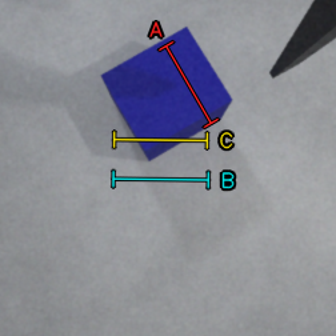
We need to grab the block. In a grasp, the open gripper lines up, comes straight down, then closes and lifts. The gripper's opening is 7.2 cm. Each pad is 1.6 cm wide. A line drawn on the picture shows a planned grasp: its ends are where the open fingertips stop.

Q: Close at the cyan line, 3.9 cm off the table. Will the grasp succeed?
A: No
